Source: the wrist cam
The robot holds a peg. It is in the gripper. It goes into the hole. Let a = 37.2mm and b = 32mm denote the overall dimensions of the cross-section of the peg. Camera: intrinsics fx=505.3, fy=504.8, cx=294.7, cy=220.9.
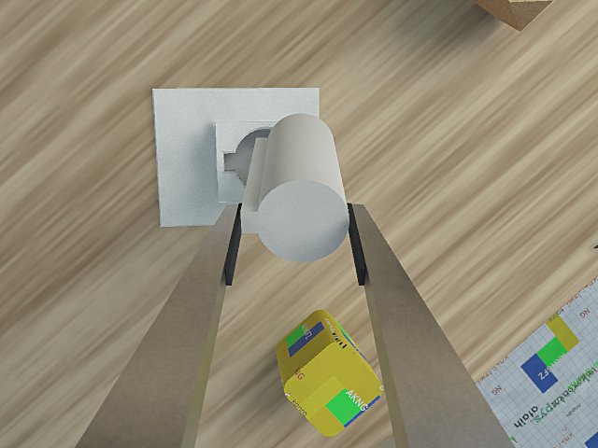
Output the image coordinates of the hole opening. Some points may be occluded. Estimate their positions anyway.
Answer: (266, 161)
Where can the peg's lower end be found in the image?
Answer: (300, 146)
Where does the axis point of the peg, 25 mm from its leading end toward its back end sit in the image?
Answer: (301, 165)
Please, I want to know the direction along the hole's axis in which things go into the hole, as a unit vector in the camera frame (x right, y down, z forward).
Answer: [-0.12, -0.14, 0.98]
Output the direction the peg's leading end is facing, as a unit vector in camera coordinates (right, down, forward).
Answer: [0.00, -0.47, 0.88]
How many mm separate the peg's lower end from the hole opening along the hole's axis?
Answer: Hard to tell when looking along the axis: about 0 to 21 mm. A look from the side would help.
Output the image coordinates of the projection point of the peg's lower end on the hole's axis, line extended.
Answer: (268, 162)
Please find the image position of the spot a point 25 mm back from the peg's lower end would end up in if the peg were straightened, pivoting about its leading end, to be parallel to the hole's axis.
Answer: (308, 145)
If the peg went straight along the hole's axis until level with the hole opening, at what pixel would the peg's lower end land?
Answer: (297, 146)
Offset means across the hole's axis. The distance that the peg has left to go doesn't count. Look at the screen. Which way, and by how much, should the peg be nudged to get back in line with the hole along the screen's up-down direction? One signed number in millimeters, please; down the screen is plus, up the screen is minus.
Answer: +7.6 mm
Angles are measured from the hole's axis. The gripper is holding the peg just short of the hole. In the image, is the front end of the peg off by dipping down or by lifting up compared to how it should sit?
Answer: up
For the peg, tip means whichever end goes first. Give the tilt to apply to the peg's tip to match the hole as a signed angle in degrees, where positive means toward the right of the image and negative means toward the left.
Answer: -6.5°
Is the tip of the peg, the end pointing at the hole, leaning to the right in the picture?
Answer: Yes
